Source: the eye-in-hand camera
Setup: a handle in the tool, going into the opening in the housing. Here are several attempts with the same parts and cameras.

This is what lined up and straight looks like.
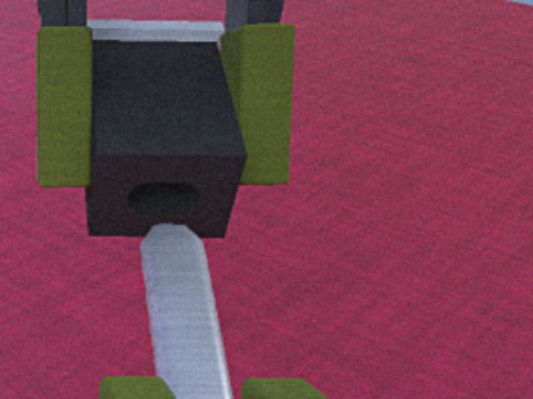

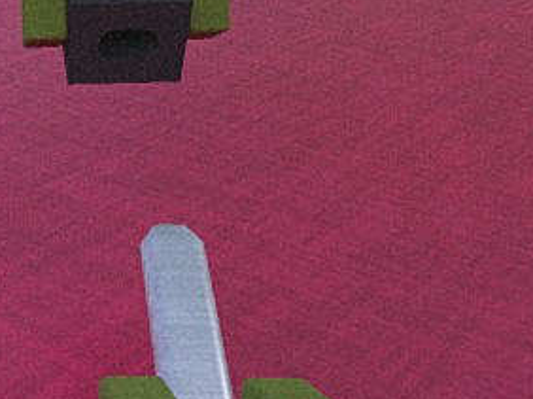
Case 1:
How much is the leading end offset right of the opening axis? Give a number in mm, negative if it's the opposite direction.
0.0

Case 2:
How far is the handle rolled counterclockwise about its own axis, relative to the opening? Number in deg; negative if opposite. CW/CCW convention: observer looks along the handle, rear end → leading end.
-1

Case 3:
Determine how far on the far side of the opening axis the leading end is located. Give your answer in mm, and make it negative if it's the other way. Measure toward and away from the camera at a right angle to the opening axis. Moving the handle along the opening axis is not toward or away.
-0.2

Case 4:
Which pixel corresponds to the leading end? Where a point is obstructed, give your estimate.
(169, 230)

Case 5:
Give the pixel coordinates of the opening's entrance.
(128, 44)

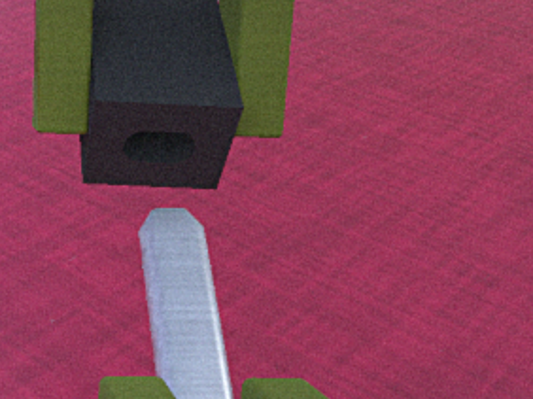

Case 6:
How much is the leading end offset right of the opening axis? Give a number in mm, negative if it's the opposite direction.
0.0

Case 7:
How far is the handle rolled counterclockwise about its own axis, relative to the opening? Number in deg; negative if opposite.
2

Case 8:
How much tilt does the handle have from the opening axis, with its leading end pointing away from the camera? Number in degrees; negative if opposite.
-3

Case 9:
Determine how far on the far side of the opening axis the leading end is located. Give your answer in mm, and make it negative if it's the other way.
0.0

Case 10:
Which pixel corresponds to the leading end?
(168, 213)

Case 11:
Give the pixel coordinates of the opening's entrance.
(159, 147)

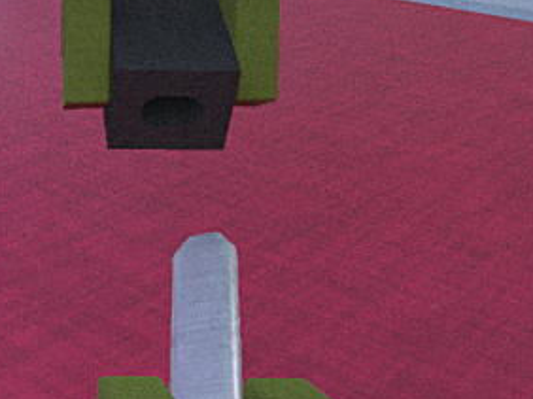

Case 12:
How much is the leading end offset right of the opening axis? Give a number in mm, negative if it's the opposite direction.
0.9

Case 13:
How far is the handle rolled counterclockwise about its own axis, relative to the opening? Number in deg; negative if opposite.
24

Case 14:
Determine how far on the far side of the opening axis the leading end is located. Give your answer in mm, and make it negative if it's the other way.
-3.1

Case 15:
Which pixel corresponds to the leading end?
(204, 240)

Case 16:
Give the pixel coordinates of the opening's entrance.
(171, 111)

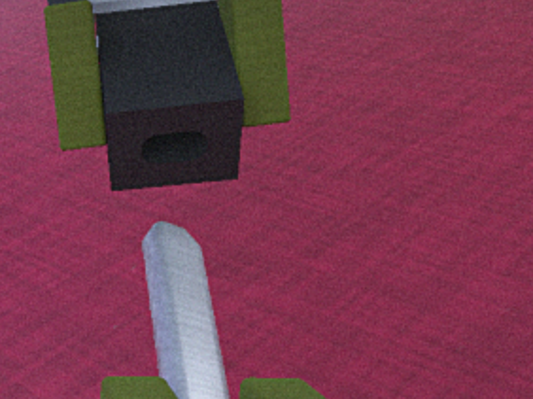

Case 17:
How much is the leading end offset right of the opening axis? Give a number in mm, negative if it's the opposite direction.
-3.6

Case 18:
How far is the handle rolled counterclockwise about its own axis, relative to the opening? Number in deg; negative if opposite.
-32

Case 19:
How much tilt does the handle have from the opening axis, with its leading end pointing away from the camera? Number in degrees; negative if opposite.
0

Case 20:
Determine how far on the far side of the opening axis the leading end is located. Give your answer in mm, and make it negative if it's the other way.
-4.2

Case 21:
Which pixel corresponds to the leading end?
(169, 230)

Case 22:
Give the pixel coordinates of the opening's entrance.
(174, 147)

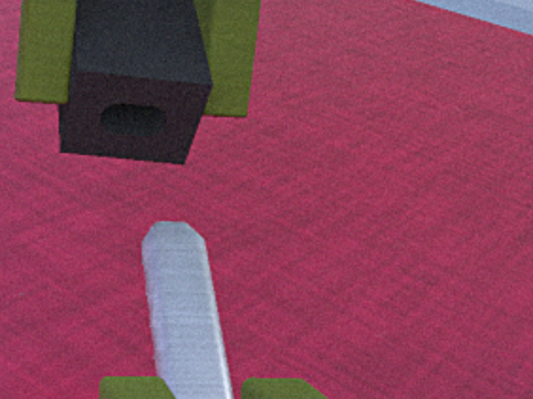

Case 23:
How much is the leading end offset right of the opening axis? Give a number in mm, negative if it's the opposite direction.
4.0

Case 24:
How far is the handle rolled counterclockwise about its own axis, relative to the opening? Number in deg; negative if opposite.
6

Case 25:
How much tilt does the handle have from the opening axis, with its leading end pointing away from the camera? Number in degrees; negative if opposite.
0

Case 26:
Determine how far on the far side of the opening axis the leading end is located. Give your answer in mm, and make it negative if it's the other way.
1.2

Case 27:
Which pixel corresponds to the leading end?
(170, 228)

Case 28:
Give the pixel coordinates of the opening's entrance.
(133, 120)
